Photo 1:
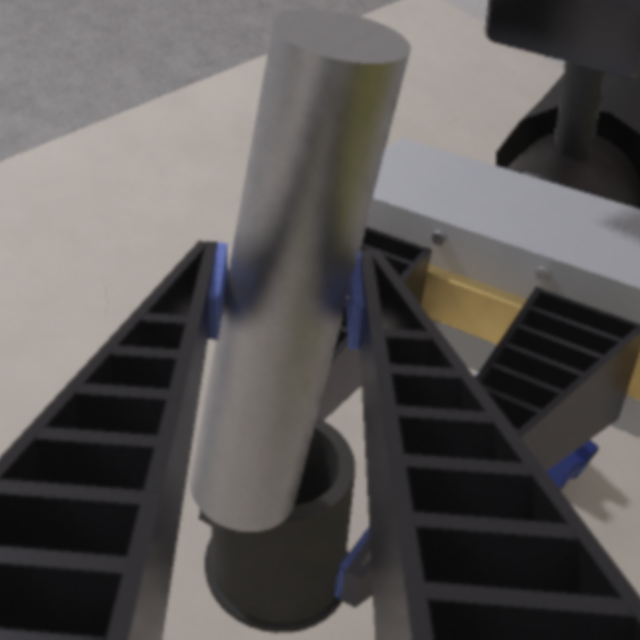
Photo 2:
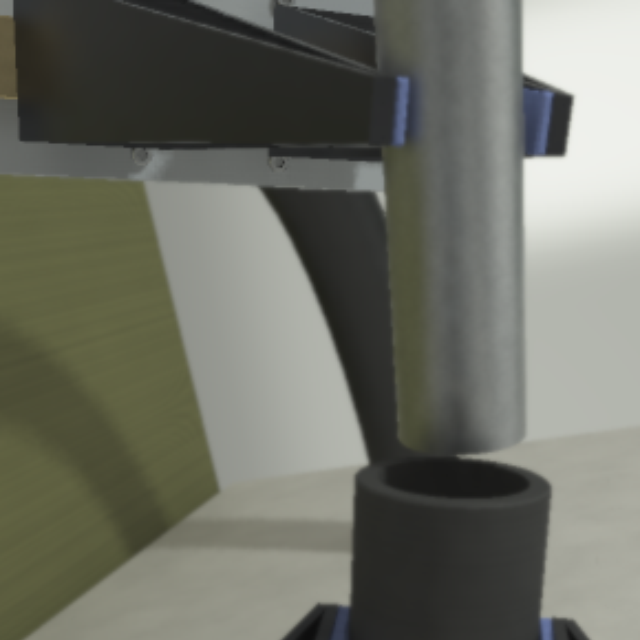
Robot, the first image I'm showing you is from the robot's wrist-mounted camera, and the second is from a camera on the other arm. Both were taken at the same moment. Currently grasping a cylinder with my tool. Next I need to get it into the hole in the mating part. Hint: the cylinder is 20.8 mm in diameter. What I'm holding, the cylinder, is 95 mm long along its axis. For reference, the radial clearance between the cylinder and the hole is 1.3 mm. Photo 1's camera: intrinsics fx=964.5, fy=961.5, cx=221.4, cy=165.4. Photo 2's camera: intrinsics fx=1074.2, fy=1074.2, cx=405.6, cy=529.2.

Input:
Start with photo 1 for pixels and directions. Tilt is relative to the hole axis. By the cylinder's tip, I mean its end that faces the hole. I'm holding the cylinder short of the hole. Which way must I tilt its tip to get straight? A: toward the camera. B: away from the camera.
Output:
B
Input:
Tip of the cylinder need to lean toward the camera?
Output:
No
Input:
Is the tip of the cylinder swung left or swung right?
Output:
It's swung left.
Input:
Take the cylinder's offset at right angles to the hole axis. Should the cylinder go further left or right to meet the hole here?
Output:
right
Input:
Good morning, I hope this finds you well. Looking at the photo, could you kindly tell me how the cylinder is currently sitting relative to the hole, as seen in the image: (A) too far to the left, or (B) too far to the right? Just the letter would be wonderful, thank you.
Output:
A
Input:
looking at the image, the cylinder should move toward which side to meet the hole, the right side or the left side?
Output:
the right side
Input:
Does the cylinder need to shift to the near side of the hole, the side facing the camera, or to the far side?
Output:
far
